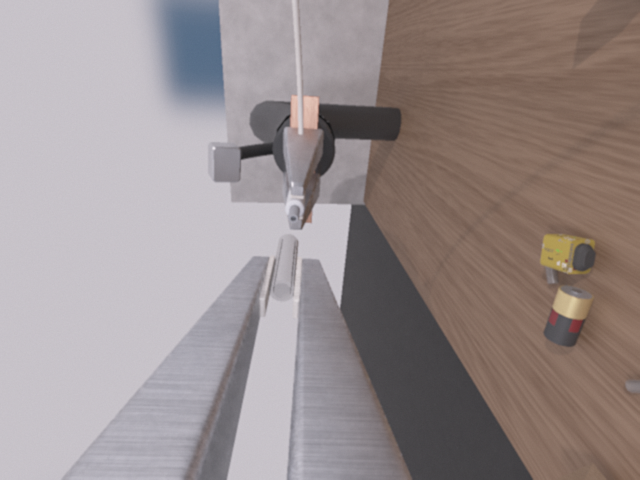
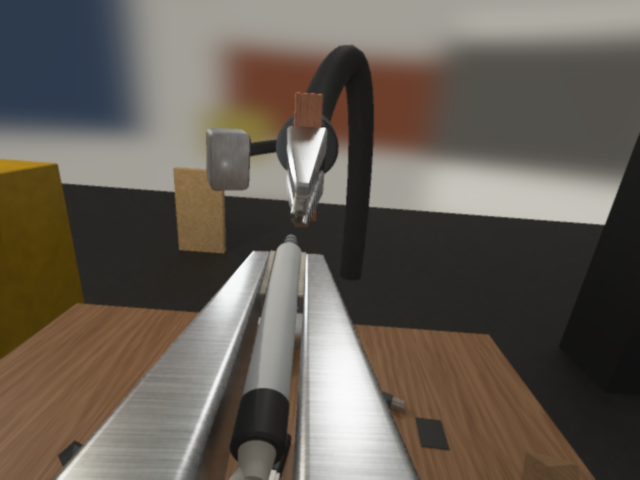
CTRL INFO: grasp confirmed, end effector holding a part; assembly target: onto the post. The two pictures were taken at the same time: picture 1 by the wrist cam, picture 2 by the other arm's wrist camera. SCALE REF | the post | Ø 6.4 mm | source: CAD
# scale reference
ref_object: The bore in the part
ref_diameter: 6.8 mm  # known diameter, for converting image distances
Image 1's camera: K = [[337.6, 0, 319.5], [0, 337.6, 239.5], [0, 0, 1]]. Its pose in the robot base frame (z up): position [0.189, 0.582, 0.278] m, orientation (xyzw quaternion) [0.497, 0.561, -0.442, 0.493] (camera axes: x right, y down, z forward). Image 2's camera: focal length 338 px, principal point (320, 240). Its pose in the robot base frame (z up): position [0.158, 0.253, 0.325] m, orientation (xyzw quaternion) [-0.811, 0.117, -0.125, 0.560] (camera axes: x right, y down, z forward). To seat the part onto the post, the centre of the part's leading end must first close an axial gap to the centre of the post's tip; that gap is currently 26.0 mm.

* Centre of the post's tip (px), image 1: (293, 218)
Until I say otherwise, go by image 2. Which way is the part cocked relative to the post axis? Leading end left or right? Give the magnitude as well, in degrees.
0.9 degrees left
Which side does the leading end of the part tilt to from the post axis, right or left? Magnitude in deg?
0.9 degrees left
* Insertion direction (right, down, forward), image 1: [-0.02, -0.42, 0.91]
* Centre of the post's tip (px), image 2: (291, 239)
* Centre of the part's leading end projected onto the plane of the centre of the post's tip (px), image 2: (295, 238)
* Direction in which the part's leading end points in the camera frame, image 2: [-0.01, 0.42, -0.91]
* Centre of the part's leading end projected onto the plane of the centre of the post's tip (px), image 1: (291, 222)
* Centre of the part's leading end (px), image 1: (288, 242)
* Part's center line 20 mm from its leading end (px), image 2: (300, 205)
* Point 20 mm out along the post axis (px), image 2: (293, 223)
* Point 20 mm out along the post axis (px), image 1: (291, 233)
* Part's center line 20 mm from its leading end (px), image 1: (285, 263)
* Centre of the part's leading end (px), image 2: (298, 217)
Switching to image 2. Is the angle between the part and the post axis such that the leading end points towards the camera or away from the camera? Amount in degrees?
0.3 degrees towards
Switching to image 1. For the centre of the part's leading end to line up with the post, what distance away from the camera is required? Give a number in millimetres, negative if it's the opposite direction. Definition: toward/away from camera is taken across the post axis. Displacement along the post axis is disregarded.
-2
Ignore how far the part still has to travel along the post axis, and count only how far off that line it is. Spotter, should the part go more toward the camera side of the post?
Yes
